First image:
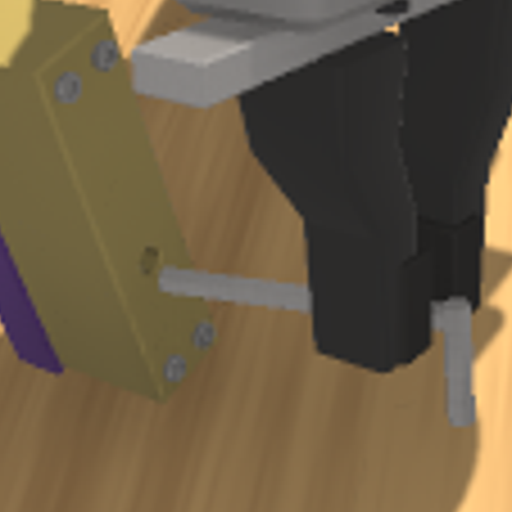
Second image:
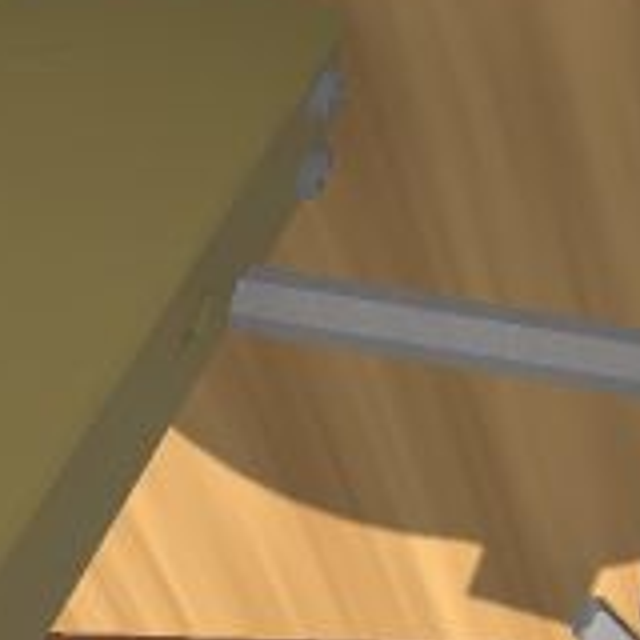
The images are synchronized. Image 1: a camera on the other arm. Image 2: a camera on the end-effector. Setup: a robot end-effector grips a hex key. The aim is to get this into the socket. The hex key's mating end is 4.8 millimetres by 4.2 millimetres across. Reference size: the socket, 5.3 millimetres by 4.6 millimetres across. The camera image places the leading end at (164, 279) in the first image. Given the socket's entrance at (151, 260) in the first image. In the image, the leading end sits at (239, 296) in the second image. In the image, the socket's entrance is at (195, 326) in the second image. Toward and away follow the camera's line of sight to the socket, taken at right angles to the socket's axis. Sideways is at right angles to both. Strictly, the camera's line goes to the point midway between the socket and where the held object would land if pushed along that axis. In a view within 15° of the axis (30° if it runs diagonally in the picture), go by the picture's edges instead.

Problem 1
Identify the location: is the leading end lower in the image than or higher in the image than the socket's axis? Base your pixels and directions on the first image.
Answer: lower

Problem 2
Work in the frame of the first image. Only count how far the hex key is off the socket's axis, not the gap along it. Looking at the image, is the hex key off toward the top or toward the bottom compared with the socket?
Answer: It's off toward the bottom of the image.

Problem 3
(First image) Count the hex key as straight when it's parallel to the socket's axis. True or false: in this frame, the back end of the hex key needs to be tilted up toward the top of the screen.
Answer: False

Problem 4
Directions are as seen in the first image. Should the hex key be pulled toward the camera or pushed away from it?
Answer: pulled

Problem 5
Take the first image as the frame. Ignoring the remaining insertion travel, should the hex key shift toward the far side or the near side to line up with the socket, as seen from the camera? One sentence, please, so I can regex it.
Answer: It should shift toward the near side.

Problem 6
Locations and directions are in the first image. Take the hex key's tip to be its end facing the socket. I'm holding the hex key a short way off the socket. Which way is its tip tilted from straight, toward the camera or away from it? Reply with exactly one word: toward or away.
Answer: toward

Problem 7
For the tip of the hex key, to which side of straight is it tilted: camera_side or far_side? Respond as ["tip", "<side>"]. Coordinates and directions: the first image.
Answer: ["tip", "camera_side"]

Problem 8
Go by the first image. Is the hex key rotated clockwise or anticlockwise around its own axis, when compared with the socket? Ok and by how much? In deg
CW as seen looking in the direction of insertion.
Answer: Hard to tell from this view: probably between 48° clockwise and 11° clockwise. I'd look again from closer, or from another side.
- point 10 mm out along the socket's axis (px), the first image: (196, 275)
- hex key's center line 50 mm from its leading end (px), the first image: (441, 316)
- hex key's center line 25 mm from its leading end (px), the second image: (569, 351)
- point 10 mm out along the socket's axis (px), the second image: (329, 366)
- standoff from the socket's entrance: 1.7 mm
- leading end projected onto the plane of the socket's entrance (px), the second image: (217, 290)
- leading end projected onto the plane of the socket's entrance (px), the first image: (157, 277)
